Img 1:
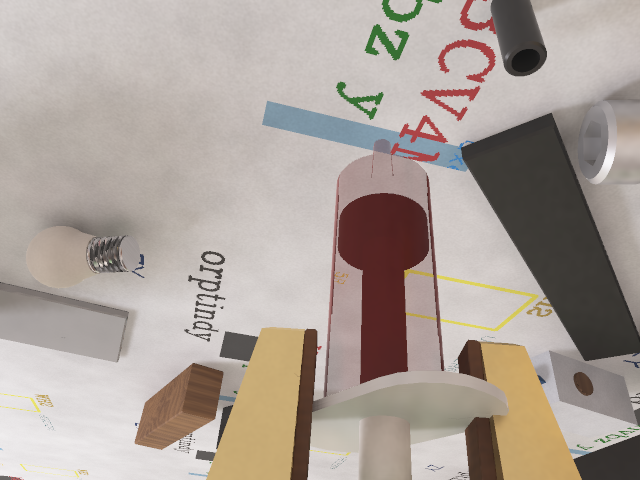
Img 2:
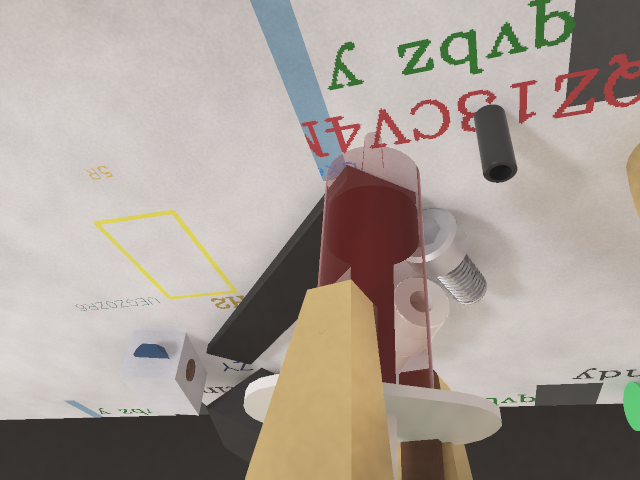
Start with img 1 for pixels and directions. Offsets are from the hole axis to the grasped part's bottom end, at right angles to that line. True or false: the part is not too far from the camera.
False

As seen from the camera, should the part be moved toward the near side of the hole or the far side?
near

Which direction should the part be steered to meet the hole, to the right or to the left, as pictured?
It should be steered to the right.
